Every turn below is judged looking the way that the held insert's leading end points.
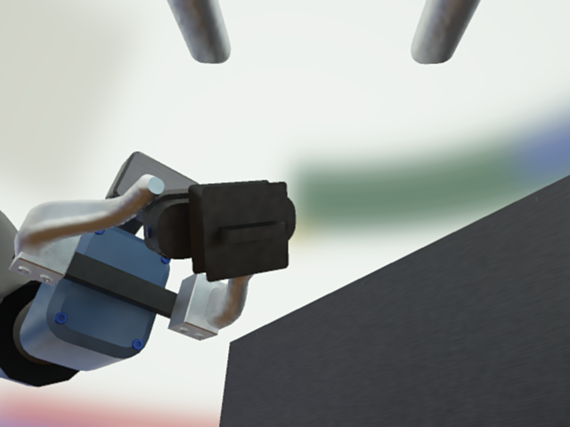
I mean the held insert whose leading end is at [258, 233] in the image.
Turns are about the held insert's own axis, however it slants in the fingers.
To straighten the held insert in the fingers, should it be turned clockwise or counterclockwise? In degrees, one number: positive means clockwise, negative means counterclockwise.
-31.2

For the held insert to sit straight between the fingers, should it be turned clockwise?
no
